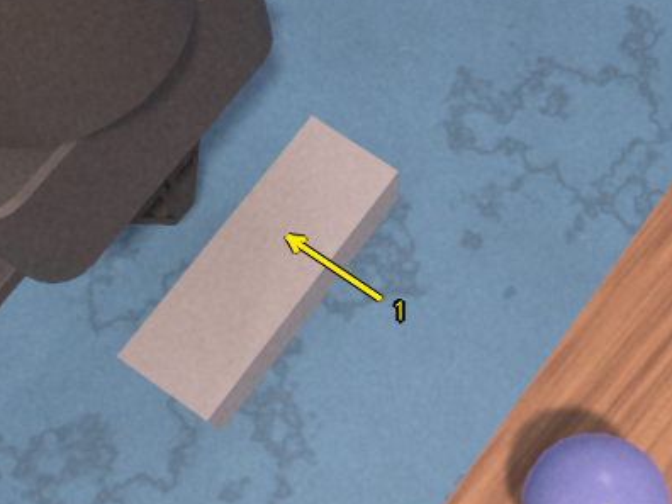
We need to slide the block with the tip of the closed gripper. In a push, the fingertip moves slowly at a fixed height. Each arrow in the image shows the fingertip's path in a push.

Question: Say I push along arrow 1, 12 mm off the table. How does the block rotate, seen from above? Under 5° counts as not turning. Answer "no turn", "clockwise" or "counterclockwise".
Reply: counterclockwise
